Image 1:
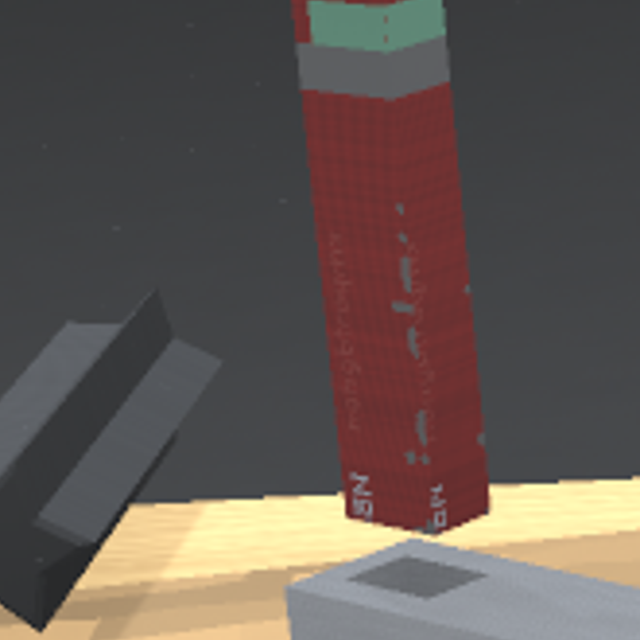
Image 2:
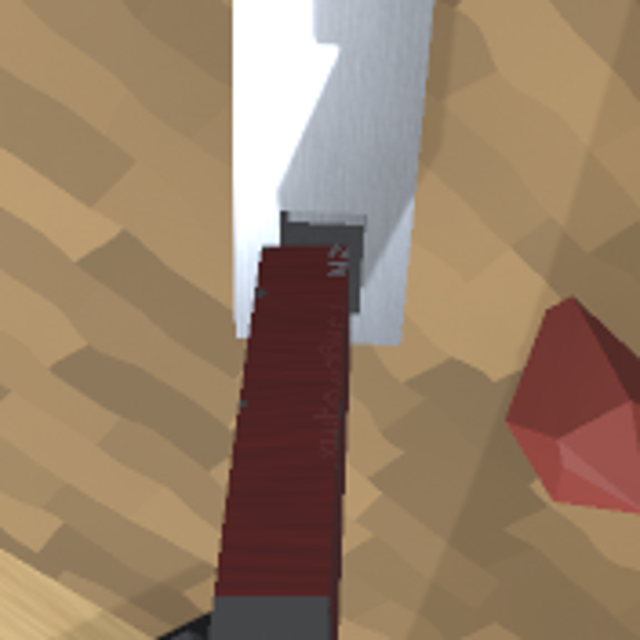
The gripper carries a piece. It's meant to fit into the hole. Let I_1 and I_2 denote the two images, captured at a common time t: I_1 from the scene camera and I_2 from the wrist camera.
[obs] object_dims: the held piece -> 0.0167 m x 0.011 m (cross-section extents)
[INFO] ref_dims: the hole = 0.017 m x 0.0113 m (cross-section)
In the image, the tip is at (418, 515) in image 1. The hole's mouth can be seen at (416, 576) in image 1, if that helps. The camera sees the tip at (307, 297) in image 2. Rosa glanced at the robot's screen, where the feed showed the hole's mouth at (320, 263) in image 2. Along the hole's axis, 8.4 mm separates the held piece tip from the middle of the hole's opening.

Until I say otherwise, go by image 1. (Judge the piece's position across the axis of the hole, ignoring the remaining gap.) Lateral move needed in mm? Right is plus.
-1.2 mm
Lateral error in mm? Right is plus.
1.2 mm
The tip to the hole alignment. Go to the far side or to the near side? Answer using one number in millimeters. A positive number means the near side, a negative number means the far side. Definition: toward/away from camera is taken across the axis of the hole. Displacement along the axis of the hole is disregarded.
0.7
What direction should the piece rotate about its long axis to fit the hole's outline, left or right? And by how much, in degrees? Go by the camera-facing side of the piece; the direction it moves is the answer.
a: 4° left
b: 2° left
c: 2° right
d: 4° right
a
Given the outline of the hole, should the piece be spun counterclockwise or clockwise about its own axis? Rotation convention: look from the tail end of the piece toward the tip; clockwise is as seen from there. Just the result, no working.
clockwise
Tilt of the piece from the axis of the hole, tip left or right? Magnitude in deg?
1° left
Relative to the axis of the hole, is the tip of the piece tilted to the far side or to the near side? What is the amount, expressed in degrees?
1° to the far side
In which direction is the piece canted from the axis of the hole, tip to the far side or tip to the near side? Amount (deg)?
1° to the far side
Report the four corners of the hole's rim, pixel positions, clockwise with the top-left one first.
(344, 579), (405, 555), (489, 574), (428, 599)
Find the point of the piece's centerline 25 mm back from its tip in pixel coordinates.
(400, 338)
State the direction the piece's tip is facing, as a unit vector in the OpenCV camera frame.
[0.07, 0.96, 0.27]
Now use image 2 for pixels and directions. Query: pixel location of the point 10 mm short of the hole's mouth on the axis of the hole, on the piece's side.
(317, 307)
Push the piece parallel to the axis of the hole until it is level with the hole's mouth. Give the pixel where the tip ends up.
(311, 261)
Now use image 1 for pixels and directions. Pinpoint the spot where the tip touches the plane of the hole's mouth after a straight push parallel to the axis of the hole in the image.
(425, 574)
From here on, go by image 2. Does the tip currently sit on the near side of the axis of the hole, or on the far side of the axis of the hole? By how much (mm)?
0.2 mm to the near side
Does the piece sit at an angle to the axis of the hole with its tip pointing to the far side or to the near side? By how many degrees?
1° to the far side
